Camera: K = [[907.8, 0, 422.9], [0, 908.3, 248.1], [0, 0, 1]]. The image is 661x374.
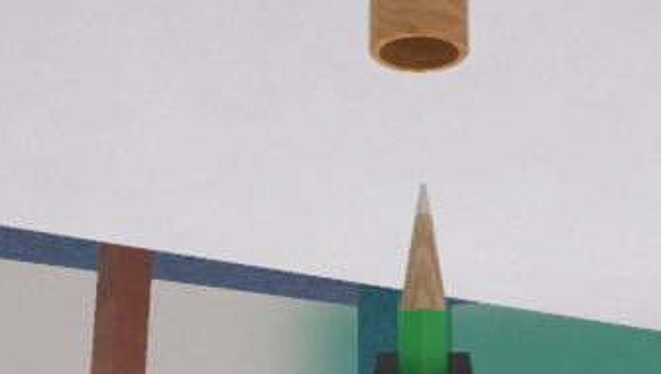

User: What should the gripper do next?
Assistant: It's lined up and straight, so guide it straight in.
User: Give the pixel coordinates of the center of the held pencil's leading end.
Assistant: [423, 184]
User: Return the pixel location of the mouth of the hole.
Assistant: [419, 53]
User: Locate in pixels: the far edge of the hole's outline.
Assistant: [419, 69]
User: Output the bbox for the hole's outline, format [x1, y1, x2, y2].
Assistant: [378, 36, 459, 69]
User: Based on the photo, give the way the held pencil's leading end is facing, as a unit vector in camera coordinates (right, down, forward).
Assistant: [0.00, -0.98, 0.20]
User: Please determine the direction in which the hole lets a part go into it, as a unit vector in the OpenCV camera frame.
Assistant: [0.00, -0.98, 0.20]
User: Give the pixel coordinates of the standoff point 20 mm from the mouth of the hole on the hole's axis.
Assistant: [419, 165]
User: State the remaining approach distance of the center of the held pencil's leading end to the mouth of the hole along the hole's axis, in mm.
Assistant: 23.7 mm
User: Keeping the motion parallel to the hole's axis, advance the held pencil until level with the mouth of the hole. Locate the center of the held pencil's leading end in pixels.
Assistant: [423, 50]
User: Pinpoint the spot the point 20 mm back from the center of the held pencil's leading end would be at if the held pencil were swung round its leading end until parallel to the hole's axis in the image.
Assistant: [423, 303]
